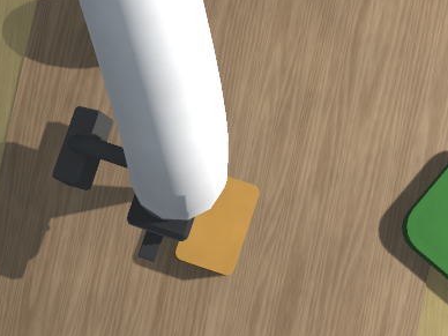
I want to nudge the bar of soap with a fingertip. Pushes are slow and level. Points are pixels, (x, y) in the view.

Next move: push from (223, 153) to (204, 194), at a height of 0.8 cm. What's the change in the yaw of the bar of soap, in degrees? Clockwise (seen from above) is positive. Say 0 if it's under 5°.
-10
